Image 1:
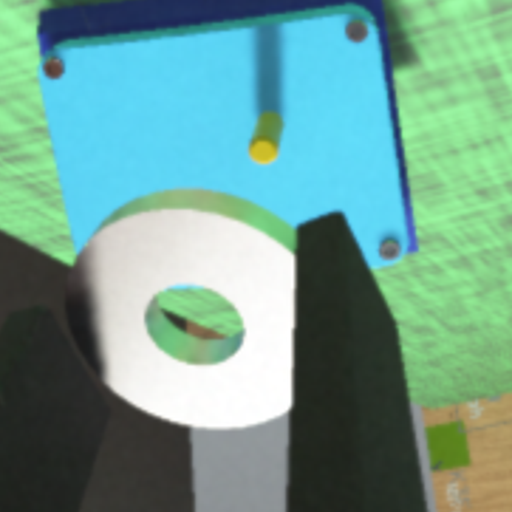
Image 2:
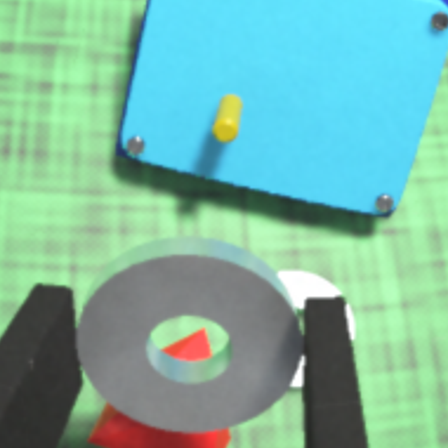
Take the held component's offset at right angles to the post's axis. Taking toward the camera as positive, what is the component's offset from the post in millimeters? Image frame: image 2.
-5 mm
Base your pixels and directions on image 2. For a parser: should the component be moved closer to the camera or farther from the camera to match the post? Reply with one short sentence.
It should be moved closer to the camera.
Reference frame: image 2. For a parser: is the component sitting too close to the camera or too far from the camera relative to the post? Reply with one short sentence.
It is too far from the camera.
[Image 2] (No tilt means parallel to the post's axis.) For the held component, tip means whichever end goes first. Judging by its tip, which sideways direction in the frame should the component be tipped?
Right
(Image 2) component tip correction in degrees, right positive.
5
